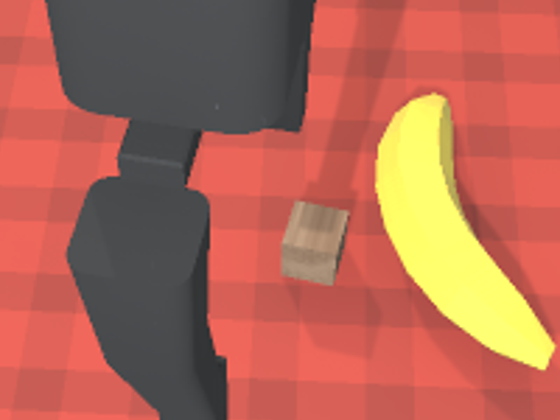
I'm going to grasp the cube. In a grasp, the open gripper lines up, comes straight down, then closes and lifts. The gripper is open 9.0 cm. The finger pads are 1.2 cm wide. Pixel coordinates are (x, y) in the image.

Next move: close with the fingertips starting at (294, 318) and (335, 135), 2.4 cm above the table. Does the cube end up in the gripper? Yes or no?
No
